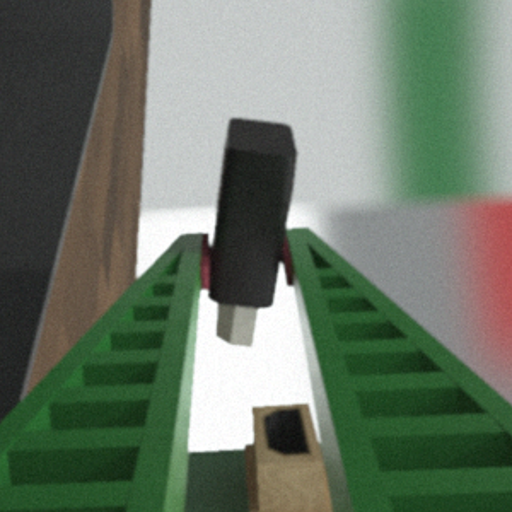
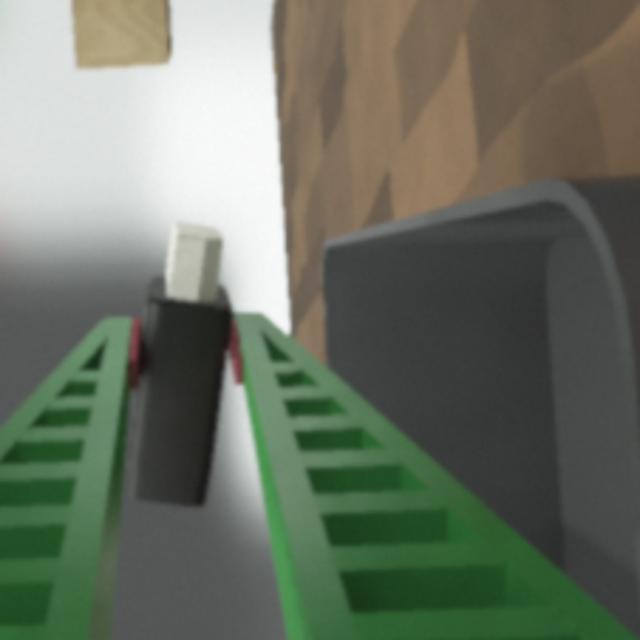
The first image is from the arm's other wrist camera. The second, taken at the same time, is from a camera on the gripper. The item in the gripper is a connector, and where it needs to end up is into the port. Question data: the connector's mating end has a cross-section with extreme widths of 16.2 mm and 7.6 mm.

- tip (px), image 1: (233, 324)
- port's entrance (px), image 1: (284, 431)
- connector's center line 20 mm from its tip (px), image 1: (246, 237)
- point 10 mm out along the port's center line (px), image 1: (283, 389)
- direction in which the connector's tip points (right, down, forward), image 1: [-0.12, 0.94, 0.32]
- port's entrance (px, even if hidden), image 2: (127, 60)
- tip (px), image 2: (198, 230)
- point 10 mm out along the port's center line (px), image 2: (131, 124)
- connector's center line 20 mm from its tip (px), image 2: (182, 351)
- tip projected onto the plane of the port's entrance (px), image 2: (190, 59)
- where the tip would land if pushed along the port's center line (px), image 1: (240, 442)
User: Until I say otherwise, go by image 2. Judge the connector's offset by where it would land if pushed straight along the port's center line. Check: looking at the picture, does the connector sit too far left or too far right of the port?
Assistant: Too far right
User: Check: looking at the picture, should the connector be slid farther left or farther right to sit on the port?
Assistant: Farther left
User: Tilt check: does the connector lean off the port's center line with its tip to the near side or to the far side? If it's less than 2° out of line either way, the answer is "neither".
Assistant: far side
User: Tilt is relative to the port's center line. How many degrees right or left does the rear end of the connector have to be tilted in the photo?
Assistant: 10° right.
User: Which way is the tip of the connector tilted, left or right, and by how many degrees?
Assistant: Right, 10 degrees
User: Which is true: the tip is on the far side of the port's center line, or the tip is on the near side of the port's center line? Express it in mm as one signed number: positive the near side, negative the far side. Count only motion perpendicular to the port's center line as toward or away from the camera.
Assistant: +4
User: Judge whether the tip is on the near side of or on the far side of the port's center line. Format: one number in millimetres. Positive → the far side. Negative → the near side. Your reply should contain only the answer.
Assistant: -4
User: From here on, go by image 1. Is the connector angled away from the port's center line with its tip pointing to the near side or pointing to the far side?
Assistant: far side
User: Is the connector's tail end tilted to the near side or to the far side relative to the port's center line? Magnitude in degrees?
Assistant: 8° to the near side
